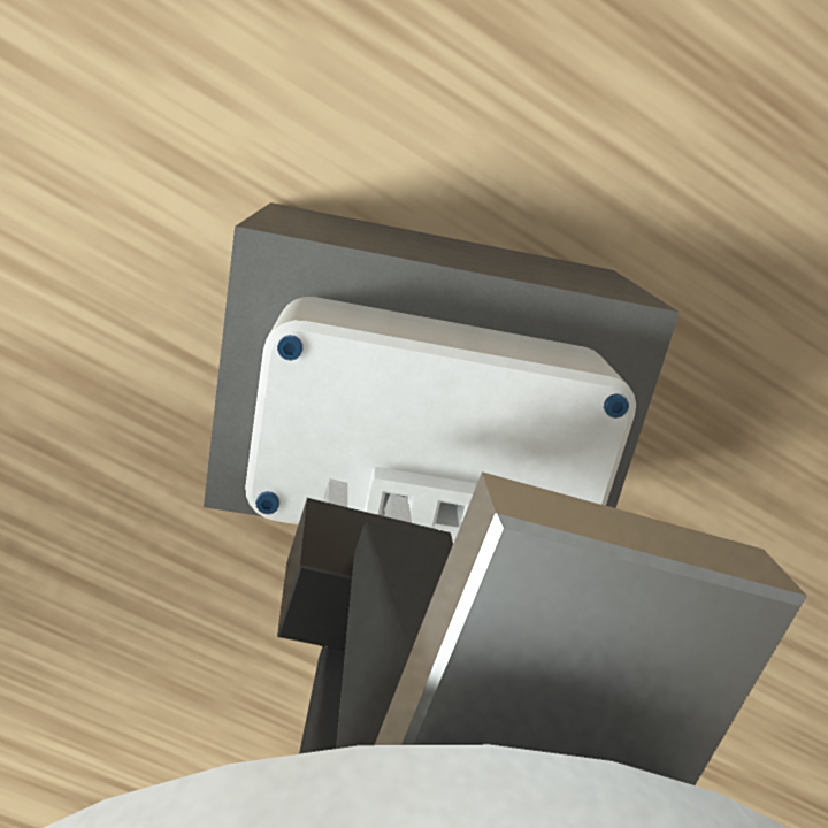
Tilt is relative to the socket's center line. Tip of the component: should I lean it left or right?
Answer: Right.

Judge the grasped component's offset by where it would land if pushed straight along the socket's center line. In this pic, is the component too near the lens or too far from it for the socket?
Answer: Too near

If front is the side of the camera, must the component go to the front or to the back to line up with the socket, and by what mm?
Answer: To the back, 11.6 mm.

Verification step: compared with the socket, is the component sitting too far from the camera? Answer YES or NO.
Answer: NO

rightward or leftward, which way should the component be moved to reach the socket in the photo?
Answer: rightward

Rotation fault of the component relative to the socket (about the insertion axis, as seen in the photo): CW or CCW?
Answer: CW
